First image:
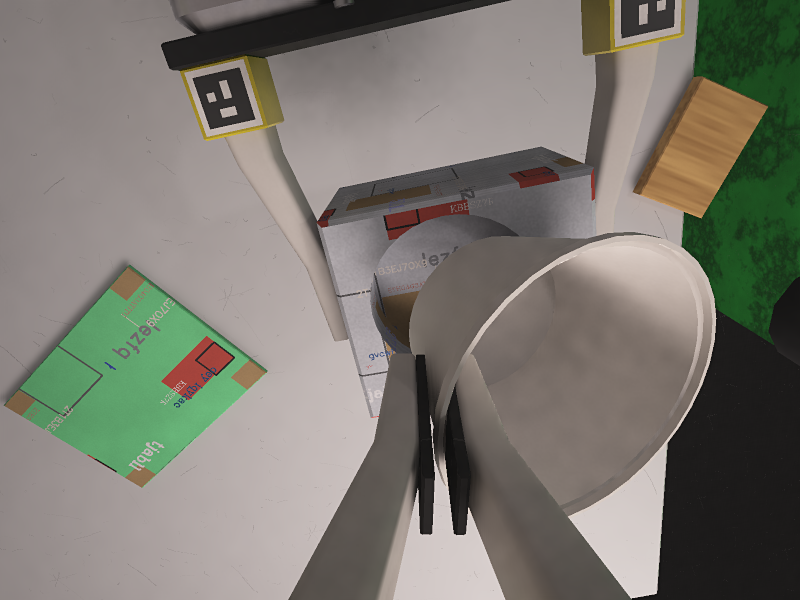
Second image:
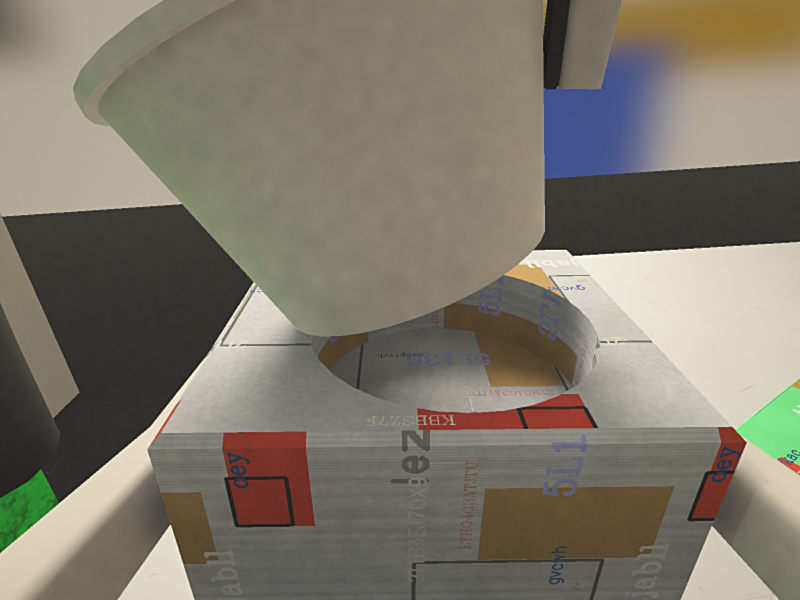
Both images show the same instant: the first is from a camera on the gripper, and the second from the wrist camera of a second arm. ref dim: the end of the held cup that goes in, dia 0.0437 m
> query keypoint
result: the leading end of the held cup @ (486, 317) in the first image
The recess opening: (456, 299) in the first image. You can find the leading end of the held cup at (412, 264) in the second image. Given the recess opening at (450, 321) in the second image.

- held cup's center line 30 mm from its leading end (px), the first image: (562, 377)
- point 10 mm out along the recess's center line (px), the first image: (460, 315)
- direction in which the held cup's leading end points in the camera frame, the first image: [-0.36, -0.37, 0.85]
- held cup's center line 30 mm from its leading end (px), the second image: (339, 80)
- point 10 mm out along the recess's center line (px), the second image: (453, 267)
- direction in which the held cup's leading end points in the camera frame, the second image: [0.37, 0.86, 0.35]
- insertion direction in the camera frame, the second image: [0.00, 0.90, 0.44]
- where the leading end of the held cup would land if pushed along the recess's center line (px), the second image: (412, 315)
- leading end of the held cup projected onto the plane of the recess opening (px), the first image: (480, 302)

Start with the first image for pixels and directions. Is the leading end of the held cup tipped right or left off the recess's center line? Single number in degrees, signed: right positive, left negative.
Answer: -20

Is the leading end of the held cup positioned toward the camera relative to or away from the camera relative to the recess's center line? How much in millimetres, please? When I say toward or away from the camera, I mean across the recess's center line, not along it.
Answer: away, 3.1 mm

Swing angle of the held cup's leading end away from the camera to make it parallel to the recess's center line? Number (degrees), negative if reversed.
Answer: 7

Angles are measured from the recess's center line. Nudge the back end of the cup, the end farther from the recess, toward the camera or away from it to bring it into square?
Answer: Toward the camera

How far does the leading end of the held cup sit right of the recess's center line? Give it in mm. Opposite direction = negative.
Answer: 6.2

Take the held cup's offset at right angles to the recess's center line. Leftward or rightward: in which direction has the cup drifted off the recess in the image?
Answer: Rightward
